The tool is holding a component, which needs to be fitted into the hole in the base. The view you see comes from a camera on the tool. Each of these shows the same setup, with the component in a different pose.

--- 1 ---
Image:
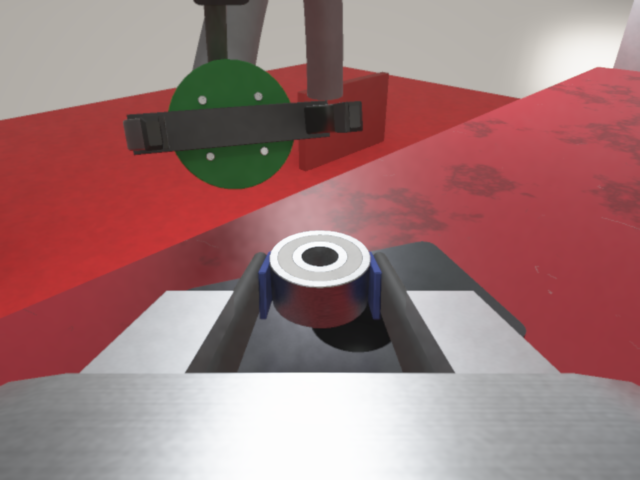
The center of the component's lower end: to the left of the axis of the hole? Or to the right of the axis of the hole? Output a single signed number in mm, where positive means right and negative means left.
-14
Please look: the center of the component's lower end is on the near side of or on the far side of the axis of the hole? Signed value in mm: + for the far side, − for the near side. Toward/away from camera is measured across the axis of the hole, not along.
-13
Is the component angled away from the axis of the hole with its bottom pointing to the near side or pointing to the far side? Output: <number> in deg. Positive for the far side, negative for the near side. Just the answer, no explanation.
0.0
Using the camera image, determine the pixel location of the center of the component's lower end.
(320, 295)
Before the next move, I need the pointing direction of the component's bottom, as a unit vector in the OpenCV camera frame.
[0.00, 0.85, 0.52]
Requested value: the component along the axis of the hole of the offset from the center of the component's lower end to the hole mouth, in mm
22 mm

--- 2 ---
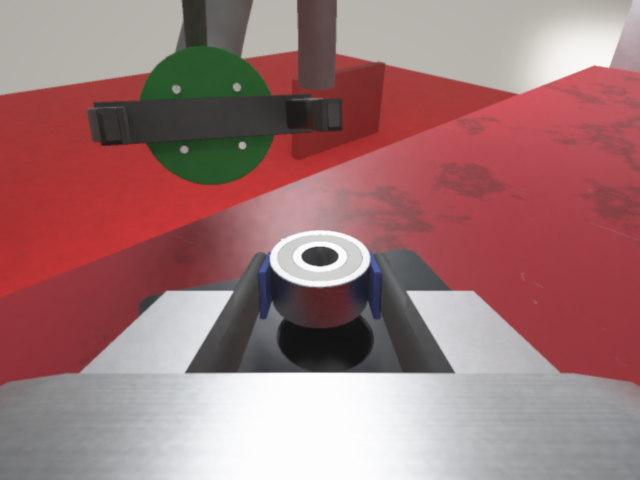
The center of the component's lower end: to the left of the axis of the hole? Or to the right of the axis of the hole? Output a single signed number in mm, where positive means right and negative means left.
-3
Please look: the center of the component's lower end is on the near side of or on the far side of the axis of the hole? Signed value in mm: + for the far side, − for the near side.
+1
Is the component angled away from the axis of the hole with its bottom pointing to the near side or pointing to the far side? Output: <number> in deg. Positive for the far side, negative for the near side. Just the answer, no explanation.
-1.3
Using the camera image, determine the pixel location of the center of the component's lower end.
(320, 295)
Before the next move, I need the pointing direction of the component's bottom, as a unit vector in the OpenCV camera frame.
[0.00, 0.85, 0.52]
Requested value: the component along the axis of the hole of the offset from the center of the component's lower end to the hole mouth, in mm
18 mm

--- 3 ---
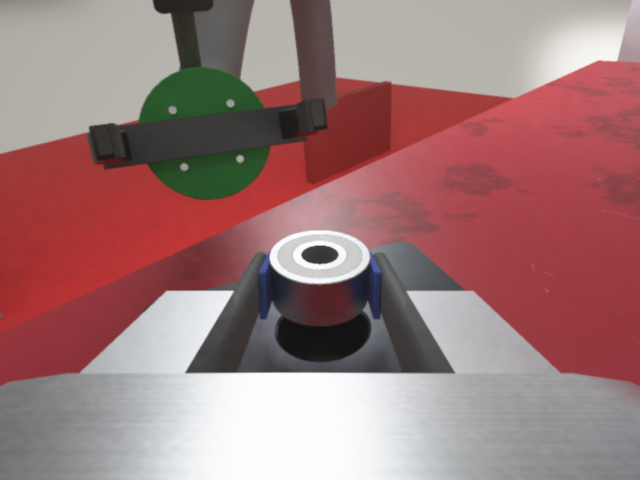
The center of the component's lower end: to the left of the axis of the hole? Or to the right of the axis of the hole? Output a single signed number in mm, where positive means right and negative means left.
0
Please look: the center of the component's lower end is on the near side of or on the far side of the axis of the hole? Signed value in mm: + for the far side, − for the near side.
-2
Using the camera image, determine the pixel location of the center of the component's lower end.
(320, 294)
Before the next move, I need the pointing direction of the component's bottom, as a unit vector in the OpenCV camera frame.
[0.00, 0.87, 0.49]
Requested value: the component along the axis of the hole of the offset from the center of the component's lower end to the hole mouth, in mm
17 mm

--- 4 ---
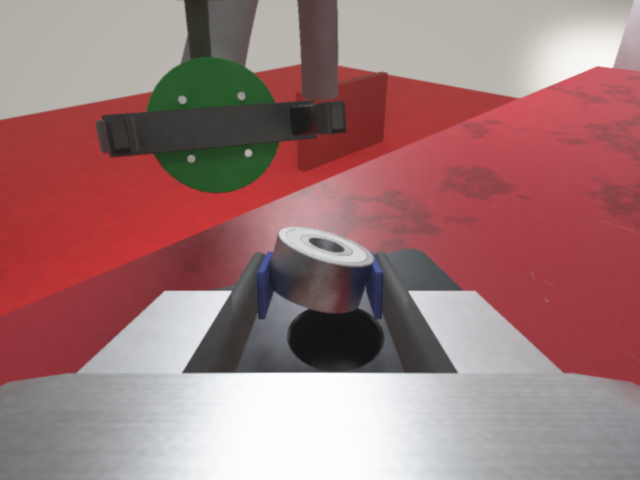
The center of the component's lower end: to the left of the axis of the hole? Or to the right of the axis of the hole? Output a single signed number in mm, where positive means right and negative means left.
-8
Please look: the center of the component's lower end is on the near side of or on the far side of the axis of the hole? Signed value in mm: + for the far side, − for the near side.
0
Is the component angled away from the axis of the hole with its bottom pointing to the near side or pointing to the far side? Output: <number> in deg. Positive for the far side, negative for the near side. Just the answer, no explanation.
-14.6
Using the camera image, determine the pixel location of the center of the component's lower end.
(313, 288)
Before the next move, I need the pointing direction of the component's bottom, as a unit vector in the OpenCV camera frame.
[-0.26, 0.92, 0.28]
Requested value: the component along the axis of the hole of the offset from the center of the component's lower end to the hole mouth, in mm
22 mm

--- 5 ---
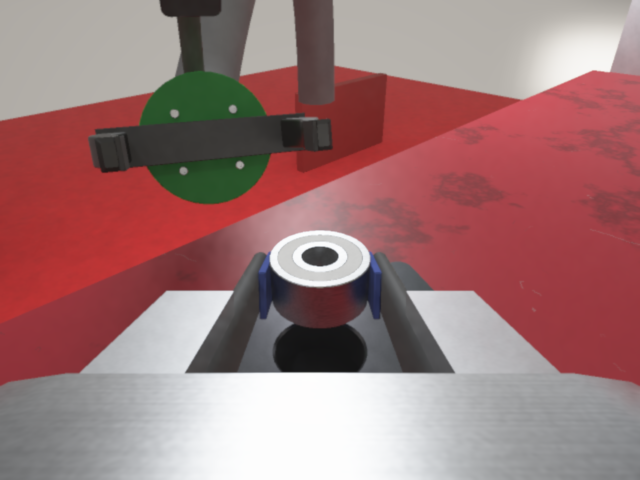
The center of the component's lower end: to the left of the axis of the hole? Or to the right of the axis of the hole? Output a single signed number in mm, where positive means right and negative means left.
0
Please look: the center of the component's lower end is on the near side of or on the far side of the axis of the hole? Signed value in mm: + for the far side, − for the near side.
0
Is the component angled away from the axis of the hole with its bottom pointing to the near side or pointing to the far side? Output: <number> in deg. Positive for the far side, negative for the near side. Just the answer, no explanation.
0.0
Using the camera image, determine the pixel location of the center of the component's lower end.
(320, 295)
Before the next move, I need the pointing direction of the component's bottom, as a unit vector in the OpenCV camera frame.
[0.00, 0.85, 0.52]
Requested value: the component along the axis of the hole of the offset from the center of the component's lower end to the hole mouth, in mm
26 mm

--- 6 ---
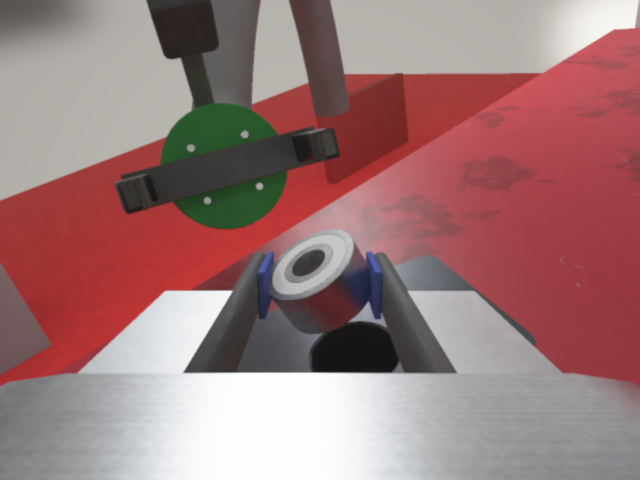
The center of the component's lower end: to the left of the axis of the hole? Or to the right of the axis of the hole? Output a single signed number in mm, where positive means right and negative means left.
-5
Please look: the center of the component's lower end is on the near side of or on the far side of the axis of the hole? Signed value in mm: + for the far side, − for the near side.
-1
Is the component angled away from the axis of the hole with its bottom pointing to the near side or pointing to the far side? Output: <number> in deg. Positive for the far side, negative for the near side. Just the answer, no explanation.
+2.6
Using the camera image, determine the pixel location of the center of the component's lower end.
(331, 295)
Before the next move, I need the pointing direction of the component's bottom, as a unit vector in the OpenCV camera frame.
[0.47, 0.73, 0.50]
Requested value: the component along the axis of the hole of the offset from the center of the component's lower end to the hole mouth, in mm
30 mm

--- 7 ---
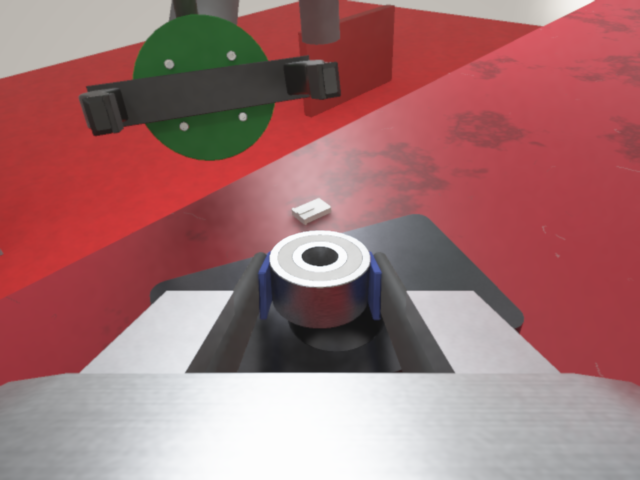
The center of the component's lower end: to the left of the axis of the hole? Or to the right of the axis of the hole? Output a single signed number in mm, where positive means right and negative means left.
-6
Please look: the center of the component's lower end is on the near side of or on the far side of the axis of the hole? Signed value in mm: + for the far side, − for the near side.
-1
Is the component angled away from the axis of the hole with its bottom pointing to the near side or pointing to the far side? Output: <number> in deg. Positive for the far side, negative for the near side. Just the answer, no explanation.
-6.8
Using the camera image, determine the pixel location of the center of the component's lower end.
(320, 295)
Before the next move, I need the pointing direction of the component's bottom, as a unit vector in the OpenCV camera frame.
[0.00, 0.85, 0.52]
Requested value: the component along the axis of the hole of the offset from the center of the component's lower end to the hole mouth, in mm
10 mm
